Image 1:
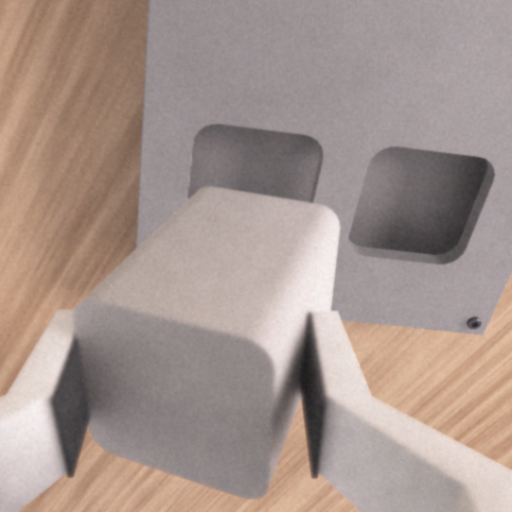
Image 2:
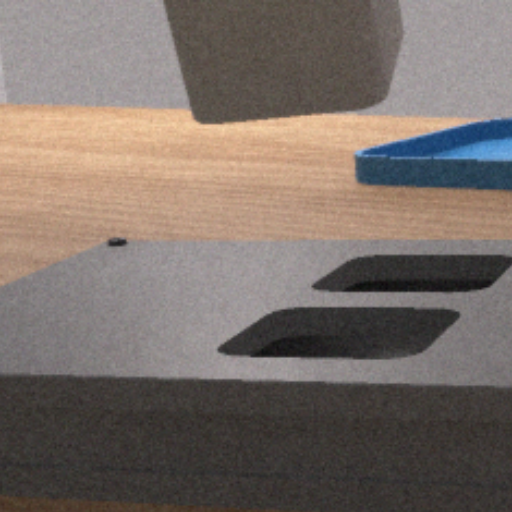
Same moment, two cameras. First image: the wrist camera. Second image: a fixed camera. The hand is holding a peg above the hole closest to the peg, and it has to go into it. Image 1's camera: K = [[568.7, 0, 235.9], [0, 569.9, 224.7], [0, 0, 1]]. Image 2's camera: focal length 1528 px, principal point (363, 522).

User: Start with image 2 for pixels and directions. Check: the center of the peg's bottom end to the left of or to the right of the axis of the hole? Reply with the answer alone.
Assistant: left
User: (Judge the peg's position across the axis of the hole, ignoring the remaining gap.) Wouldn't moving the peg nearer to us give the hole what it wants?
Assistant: Yes
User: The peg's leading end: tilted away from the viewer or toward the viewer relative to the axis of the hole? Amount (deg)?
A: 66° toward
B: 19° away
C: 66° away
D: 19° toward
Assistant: B
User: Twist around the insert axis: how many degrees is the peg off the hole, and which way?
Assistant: 7°, counterclockwise
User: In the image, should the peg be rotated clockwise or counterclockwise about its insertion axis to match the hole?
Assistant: clockwise
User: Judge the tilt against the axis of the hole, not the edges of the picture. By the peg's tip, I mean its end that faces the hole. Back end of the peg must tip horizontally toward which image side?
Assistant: Right
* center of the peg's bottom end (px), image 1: (261, 262)
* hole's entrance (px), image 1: (252, 189)
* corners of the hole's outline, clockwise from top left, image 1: (195, 120), (328, 137), (302, 249), (183, 235)
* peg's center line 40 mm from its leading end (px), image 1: (185, 381)
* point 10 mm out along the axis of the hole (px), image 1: (253, 205)
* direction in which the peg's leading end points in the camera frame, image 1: [0.35, -0.43, 0.83]
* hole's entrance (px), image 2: (342, 331)
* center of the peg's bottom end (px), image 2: (300, 73)
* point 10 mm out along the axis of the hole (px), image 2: (338, 274)
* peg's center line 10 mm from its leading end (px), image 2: (289, 15)
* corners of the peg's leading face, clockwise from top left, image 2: (226, 42), (406, 22), (384, 107), (187, 127)
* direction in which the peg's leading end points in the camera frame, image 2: [0.17, 0.75, 0.64]
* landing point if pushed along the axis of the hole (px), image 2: (318, 330)
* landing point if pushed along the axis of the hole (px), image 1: (255, 175)
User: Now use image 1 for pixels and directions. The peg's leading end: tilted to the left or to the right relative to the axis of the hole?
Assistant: right
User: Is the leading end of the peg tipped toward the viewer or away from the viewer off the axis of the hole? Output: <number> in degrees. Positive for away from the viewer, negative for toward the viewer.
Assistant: 5
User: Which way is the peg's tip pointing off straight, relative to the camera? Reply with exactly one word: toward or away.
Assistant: away
